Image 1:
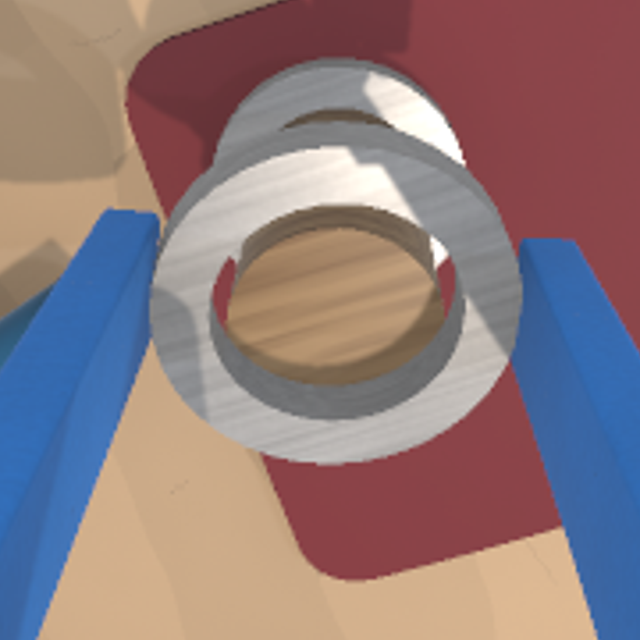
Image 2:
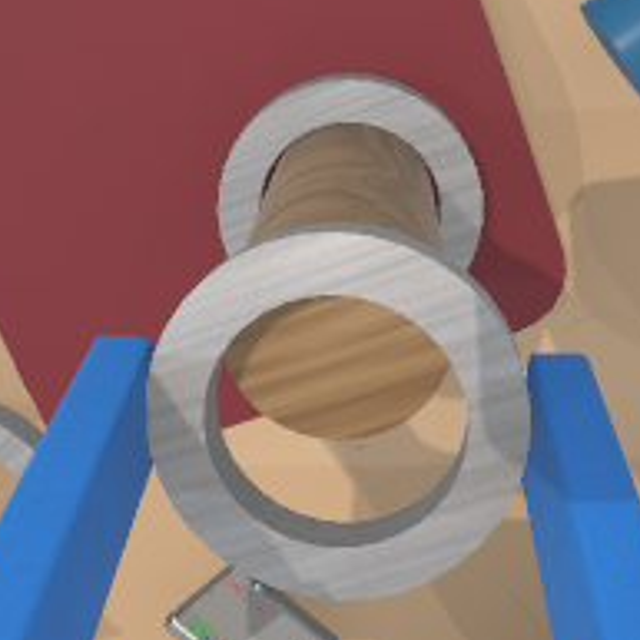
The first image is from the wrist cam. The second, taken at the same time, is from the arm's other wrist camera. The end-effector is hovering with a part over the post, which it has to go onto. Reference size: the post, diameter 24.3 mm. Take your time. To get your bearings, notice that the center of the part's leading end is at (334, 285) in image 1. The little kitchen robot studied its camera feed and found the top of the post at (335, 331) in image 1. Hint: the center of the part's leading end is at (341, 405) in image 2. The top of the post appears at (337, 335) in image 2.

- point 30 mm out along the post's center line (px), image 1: (332, 475)
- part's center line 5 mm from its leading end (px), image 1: (336, 310)
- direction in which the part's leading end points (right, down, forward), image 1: [-0.03, -0.38, 0.93]
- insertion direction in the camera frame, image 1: [0.04, -0.25, 0.97]
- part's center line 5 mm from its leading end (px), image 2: (335, 421)
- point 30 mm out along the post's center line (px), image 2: (323, 477)
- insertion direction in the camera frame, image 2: [0.01, -0.36, 0.93]
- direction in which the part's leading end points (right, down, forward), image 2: [0.08, -0.23, 0.97]
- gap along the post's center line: 3 mm
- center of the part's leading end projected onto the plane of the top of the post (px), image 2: (342, 394)
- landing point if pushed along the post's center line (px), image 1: (334, 275)
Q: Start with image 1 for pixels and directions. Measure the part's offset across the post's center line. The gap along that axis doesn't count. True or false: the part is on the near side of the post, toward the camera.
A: True
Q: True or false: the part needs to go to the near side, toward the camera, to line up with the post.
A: False
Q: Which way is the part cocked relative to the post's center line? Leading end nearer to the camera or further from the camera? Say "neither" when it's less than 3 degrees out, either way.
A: nearer
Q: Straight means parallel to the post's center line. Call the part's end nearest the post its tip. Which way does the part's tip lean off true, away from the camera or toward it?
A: Toward
